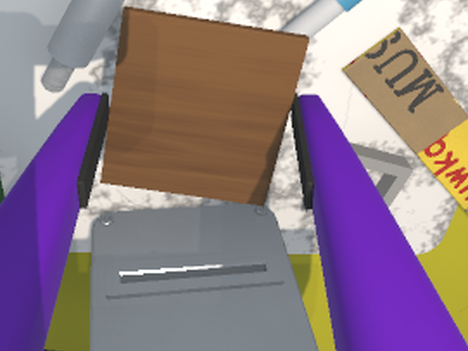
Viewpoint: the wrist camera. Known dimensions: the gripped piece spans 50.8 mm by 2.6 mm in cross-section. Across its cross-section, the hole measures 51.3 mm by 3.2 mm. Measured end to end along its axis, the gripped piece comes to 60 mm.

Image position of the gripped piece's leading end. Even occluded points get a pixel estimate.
[183, 192]

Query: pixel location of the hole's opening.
[195, 272]

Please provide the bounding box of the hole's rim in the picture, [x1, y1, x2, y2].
[121, 262, 267, 281]

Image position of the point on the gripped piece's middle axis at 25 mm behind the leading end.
[196, 126]

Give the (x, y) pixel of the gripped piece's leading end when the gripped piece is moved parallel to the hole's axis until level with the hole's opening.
[175, 293]

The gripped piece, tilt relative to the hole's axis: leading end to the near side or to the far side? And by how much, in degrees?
Near side, 1.1°

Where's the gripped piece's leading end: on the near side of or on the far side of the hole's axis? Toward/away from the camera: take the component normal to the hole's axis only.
Near side

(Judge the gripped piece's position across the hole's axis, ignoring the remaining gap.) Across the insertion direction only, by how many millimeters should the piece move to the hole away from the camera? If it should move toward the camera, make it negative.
+9.0 mm

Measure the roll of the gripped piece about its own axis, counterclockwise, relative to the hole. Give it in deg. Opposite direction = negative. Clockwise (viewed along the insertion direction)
-9.7

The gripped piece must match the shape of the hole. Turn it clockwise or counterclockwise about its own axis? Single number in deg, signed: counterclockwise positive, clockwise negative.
+9.7
